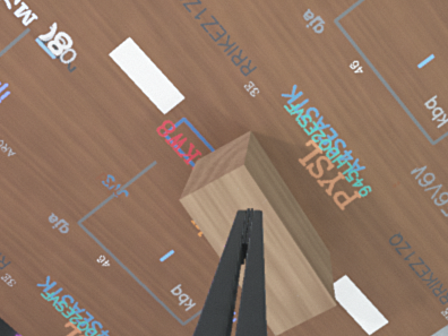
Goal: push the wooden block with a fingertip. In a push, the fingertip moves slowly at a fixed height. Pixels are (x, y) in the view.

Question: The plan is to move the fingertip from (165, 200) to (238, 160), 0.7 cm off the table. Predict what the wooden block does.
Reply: It slides, and turns clockwise by about 25° (seen from above).
